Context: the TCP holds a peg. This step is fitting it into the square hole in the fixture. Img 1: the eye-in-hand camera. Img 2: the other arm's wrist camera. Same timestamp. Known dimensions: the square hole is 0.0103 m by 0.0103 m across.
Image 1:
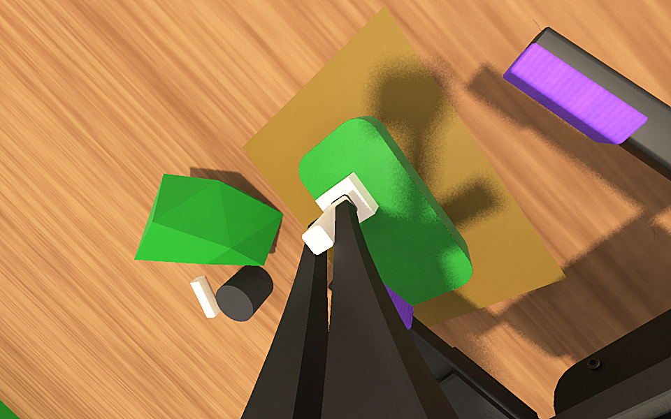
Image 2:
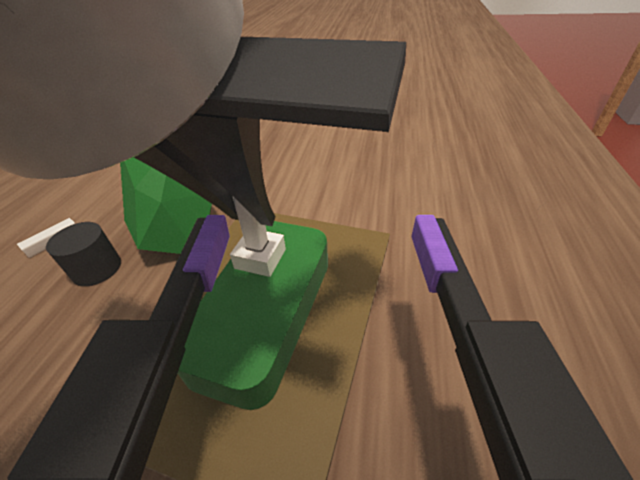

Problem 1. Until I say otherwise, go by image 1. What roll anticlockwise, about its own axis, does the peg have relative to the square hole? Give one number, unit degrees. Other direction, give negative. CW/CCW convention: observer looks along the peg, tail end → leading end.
0
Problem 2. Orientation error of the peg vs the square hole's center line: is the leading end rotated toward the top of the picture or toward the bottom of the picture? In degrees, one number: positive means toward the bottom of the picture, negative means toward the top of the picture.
0
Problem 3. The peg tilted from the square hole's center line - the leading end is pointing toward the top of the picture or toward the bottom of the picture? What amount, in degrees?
0 degrees
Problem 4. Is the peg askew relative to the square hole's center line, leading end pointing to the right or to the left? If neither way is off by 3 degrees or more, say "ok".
ok
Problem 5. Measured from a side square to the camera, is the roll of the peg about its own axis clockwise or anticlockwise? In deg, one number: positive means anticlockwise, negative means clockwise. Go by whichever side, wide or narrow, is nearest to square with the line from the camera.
-16
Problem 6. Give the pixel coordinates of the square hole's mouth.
(344, 207)
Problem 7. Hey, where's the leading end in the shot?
(343, 207)
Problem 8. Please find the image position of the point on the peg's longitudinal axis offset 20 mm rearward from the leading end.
(329, 225)
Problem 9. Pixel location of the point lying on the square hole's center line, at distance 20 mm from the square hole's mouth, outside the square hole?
(330, 223)
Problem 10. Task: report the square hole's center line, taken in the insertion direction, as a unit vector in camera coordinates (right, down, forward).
[0.31, -0.35, 0.89]
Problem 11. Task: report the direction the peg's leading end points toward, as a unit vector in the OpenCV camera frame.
[0.30, -0.35, 0.89]
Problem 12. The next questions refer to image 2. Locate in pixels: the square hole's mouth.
(257, 244)
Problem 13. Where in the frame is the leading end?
(257, 242)
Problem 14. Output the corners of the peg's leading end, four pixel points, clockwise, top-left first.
(252, 234), (269, 238), (261, 250), (244, 246)
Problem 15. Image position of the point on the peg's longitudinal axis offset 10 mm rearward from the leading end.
(253, 227)
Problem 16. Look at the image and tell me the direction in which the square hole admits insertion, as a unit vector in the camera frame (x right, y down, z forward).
[0.05, 0.73, 0.68]
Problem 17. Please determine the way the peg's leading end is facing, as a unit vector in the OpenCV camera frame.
[0.04, 0.73, 0.69]
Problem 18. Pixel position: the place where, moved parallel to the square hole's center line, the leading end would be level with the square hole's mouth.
(257, 244)
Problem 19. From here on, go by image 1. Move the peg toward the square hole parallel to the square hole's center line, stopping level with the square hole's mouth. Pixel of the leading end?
(344, 206)
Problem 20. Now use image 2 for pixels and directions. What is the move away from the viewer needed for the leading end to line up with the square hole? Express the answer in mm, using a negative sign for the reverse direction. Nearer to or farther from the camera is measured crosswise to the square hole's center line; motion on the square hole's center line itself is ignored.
+0.1
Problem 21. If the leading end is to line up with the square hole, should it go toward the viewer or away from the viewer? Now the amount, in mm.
0.1 mm away
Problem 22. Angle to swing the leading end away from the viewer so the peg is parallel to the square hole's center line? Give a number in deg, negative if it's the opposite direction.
0
